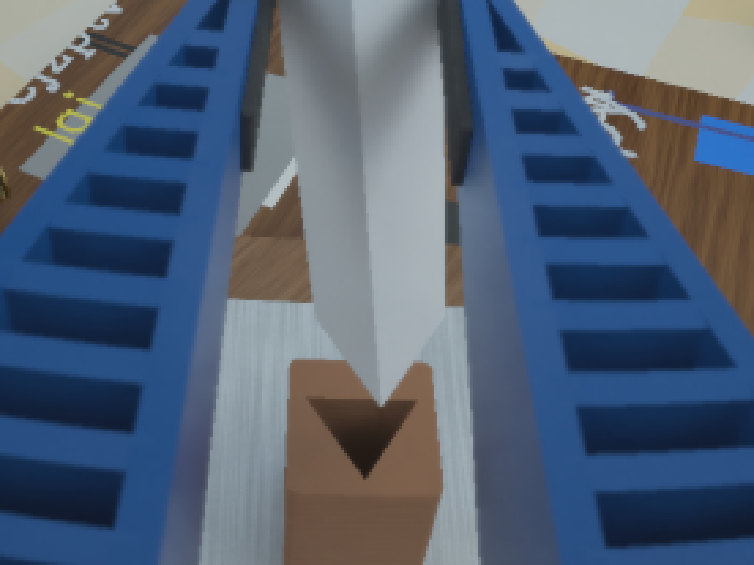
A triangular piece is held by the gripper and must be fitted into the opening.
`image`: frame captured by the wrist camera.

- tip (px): [380, 346]
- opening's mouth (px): [363, 425]
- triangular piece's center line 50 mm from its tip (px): [364, 101]
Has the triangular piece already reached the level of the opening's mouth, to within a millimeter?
no
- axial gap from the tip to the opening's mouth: 34 mm
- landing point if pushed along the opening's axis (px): [364, 459]
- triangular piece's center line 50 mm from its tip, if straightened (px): [414, 101]
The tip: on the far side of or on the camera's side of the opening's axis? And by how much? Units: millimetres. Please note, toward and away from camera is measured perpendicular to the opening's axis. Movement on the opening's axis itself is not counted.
camera's side, 8 mm
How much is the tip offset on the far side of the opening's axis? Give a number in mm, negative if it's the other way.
-8
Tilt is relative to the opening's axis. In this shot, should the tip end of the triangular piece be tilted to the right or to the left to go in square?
It should be tilted to the left.
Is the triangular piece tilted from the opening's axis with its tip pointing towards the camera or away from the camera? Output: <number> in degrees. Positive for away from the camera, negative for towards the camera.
1
